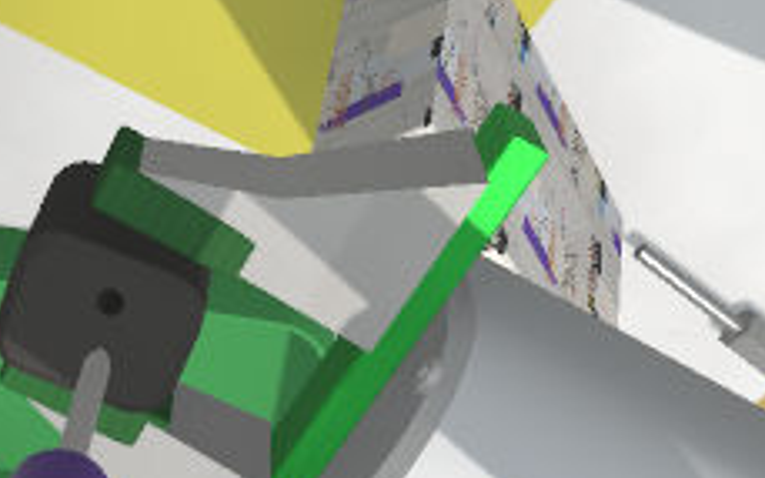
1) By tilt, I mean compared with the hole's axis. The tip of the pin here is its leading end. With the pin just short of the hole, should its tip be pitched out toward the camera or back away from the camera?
Out toward the camera
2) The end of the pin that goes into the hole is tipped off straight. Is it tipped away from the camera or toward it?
away
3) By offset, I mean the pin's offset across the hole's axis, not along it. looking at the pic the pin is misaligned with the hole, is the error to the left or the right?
to the right
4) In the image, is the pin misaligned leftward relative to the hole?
No
